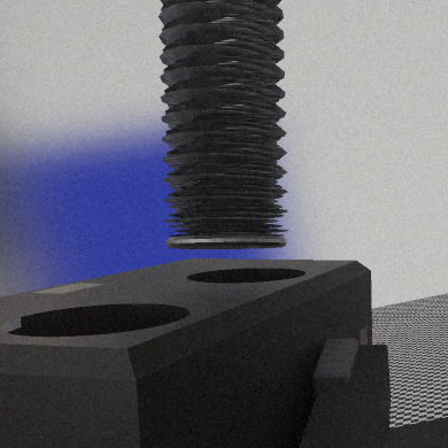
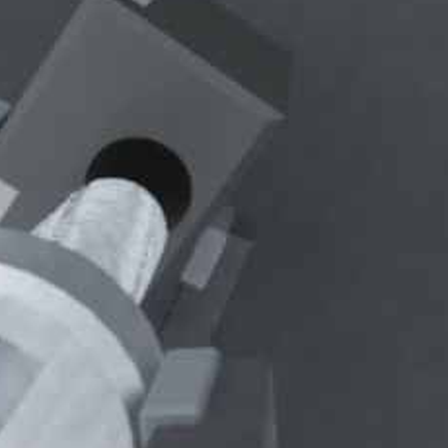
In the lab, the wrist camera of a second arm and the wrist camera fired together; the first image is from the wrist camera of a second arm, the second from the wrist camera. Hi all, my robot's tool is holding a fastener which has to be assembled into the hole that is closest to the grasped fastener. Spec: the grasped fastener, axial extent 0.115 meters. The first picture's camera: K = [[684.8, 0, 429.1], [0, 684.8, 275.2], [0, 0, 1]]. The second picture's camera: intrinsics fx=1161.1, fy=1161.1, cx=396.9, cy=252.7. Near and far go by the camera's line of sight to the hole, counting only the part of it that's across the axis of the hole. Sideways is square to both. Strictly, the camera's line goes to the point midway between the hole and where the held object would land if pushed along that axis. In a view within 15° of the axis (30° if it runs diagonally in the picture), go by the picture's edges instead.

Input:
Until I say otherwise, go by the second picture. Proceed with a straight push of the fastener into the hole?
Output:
Not yet. Tilt the fastener's rear end 7° further from the camera, pivoting on its tip. Shift the fastener 7.4 mm nearer to the camera. Then slide it straight in.
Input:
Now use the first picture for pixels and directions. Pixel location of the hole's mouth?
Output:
(247, 274)
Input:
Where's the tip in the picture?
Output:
(228, 247)
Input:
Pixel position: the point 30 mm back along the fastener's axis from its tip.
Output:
(223, 66)
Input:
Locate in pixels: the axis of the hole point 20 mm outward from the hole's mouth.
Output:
(242, 160)
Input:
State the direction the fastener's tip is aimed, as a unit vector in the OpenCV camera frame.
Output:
[0.02, 1.00, 0.01]
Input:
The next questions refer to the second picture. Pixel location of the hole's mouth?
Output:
(138, 189)
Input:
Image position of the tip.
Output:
(114, 228)
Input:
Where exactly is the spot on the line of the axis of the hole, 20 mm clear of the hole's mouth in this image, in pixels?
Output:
(121, 219)
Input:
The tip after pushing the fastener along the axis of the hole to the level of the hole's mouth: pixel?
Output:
(119, 220)
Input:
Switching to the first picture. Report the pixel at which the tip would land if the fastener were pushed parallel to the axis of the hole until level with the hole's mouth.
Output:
(229, 280)
